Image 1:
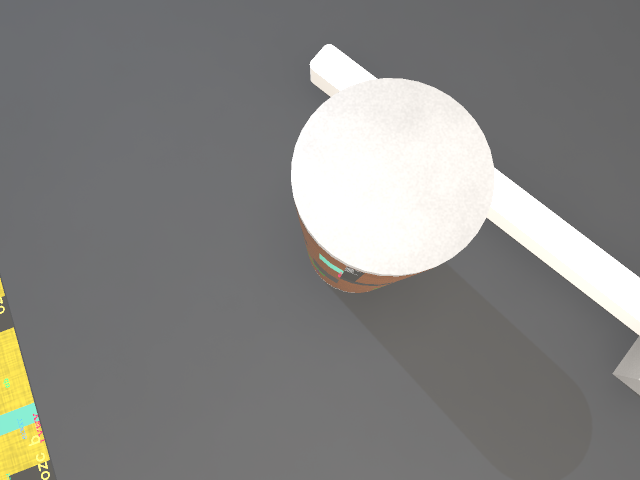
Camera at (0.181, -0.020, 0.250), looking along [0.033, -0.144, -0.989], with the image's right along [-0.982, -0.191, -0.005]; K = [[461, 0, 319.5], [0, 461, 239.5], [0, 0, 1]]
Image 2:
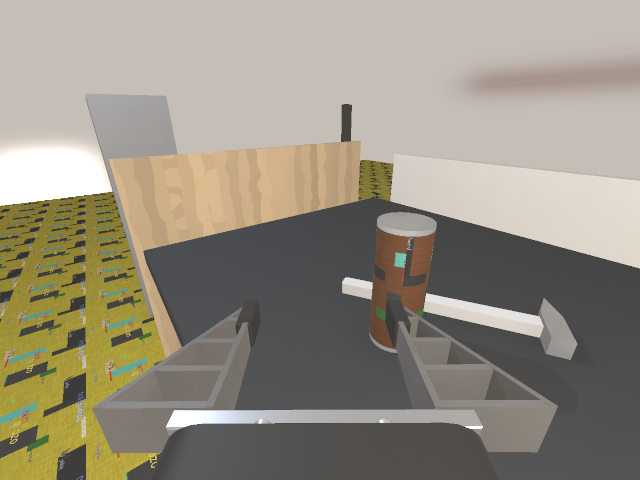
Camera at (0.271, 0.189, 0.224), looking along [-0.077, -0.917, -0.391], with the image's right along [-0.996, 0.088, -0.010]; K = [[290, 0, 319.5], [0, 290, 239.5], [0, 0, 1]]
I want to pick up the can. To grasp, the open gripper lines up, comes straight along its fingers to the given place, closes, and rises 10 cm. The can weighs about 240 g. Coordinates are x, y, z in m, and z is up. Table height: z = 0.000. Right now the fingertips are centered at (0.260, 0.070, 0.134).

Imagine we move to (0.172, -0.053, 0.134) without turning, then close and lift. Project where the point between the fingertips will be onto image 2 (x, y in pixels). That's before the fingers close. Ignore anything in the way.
(406, 222)

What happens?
It's held firmly, and lifts cleanly.

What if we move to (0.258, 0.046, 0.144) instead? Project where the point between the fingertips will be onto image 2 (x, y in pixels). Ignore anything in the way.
(322, 271)

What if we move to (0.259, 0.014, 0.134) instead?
(316, 260)
